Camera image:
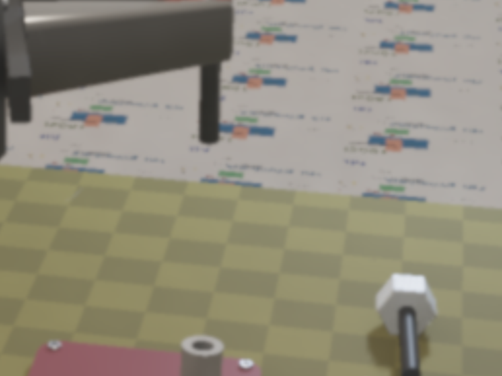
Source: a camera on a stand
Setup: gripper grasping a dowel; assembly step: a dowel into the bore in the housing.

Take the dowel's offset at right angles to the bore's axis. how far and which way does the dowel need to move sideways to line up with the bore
2.1 mm right
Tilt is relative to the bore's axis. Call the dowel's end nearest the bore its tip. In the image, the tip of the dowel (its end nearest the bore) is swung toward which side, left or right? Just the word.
right
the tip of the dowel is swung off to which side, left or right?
right
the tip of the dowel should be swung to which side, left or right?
left
